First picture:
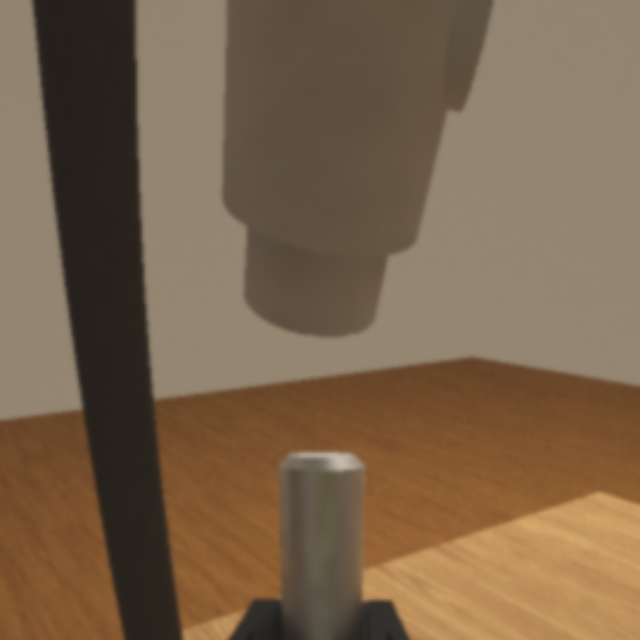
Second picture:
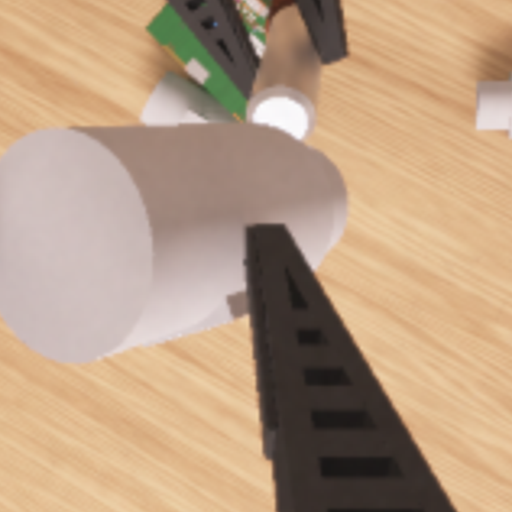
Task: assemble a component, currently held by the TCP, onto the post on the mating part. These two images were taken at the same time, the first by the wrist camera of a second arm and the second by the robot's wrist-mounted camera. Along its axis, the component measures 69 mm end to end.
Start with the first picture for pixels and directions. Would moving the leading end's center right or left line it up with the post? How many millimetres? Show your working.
Leading end at [310, 304], post at [321, 455]
Gap along the axis ≈ 27.2 mm
Pushed straight on, it lands at [311, 452]
Its miss has a component of 10.0 px left
Scale that way ≈ 5.24 px/mm
Offset = 10.0 / 5.24 = 1.9 mm
=> 1.9 mm right

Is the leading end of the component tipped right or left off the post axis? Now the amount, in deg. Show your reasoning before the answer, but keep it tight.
Leading end at [310, 304]
30 mm back along its center line: [335, 114]
If it were straight, that would be at [309, 119]
The difference has a component of 25.4 px right
At about 6.15 px/mm, that's 25.4 / 6.15 = 4.1 mm
Its tail end leans asin(4.1 / 30) = 8° that way, so its leading end points left
=> 8° left

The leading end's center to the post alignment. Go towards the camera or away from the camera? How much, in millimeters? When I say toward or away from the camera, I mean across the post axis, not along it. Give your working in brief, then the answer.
The first picture: leading end at [310, 304], post at [321, 455]
The second picture: leading end at [293, 202], post at [280, 122]
Let g be the gap along the axis, d the offset away from the first picture's camera, and s the offset to the right in the first picture
s ≈ -1.9 mm
In the first picture it looks 27.6 mm out along the axis: 1.0 g + 0.08 d = 27.6
In the second picture it looks 5.7 mm across the axis (right is positive): 0.68 d - 0.74 s = 5.7
Solving: g = 27.1 mm, d = 6.3 mm
=> 6.3 mm towards

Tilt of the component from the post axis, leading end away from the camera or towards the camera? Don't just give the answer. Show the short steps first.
If it were straight, the component would be seen about 98° from end-on
It's seen about 65° from end-on
Its tail end leans 98 - 65 = 33° towards the camera, so its leading end points away from the camera
=> away
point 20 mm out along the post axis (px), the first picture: [321, 342]
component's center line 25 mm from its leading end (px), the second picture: [227, 214]
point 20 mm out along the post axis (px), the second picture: [271, 165]
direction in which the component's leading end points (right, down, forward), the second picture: [0.59, -0.06, 0.80]
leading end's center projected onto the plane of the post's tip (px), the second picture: [302, 139]
